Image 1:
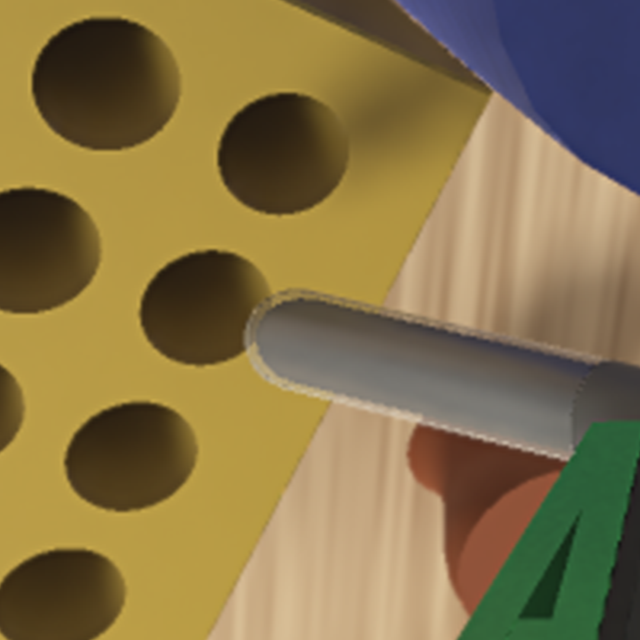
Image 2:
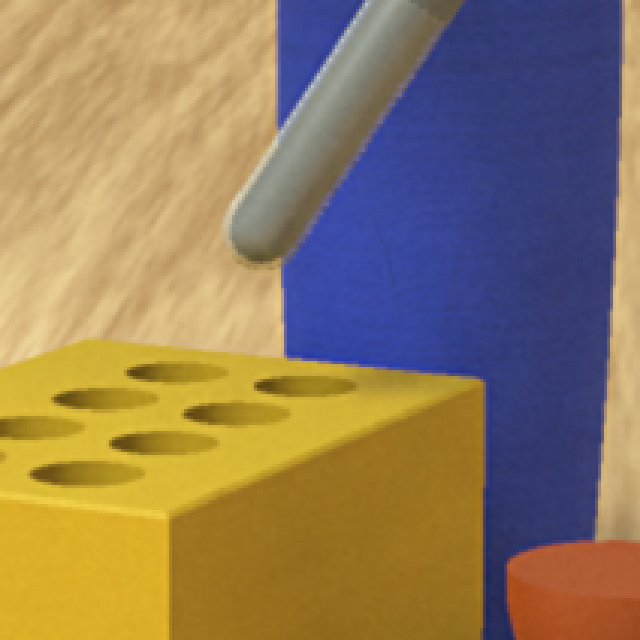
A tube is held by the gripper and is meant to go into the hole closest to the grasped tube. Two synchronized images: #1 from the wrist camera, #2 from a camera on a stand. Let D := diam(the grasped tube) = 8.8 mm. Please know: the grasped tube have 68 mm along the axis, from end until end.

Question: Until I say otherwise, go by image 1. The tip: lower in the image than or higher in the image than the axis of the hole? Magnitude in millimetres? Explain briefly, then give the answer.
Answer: Tip at (258, 330), hole at (207, 308)
Gap along the axis ≈ 15.7 mm
Pushed straight in, it lands at (208, 257)
Its miss has a component of 49.2 px toward the top of the picture
Scale that way ≈ 9.68 px/mm
Offset = 49.2 / 9.68 = 5.1 mm
Answer: 5.1 mm higher

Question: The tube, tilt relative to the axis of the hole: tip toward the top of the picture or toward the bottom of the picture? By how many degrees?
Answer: 0°

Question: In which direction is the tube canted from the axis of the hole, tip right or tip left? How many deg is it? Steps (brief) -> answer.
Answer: Tip at (258, 330)
30 mm back along its center line: (556, 402)
If it were straight, that would be at (376, 501)
The difference has a component of 215.2 px right
At about 12.77 px/mm, that's 215.2 / 12.77 = 16.9 mm
Its tail end leans asin(16.9 / 30) = 34° that way, so its tip points left
Answer: 34° left

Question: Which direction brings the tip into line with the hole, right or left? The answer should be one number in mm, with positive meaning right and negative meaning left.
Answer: -1.3
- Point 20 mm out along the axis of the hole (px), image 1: (271, 406)
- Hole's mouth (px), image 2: (236, 413)
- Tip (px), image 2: (240, 263)
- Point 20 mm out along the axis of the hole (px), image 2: (236, 233)
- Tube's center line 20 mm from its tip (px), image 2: (341, 111)
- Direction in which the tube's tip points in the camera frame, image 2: [-0.55, 0.83, 0.08]
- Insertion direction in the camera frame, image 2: [0.00, 0.98, 0.21]
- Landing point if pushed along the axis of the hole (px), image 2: (240, 403)

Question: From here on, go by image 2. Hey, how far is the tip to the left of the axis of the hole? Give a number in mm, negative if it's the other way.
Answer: -0.4
